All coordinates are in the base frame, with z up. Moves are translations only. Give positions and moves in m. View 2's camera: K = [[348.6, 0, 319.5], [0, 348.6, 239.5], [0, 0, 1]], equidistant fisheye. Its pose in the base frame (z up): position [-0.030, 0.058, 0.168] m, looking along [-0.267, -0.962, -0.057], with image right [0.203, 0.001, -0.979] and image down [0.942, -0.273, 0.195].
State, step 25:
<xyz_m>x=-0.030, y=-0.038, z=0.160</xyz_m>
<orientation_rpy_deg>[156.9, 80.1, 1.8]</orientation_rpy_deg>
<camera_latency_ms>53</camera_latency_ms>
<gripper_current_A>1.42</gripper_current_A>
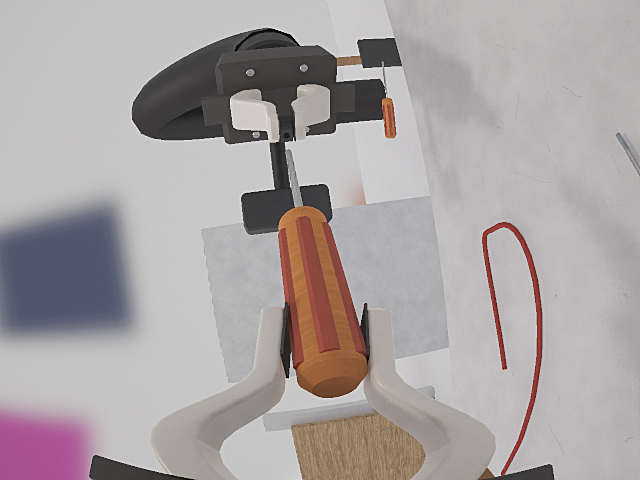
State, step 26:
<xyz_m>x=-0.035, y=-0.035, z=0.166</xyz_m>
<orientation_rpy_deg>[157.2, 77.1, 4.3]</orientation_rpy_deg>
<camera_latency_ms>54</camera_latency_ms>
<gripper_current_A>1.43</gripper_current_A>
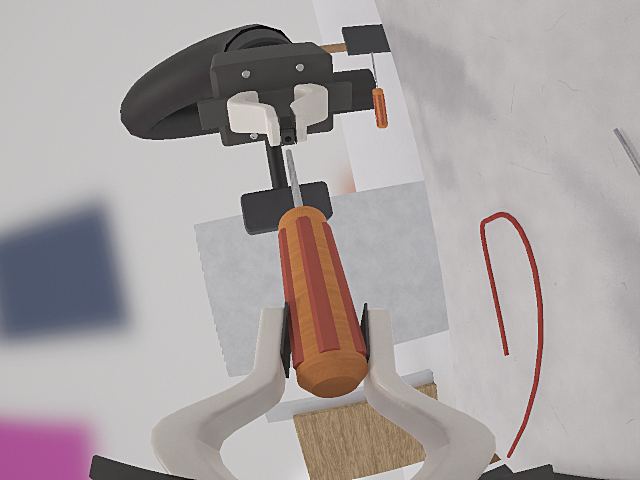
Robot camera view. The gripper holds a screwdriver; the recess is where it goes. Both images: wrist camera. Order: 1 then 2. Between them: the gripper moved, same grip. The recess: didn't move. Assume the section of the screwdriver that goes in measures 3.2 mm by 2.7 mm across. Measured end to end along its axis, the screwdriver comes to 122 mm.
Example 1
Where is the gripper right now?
x=-0.035, y=-0.035, z=0.166
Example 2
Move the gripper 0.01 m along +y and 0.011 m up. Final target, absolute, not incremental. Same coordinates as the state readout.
x=-0.035, y=-0.025, z=0.177
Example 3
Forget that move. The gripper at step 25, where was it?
x=-0.030, y=-0.038, z=0.160
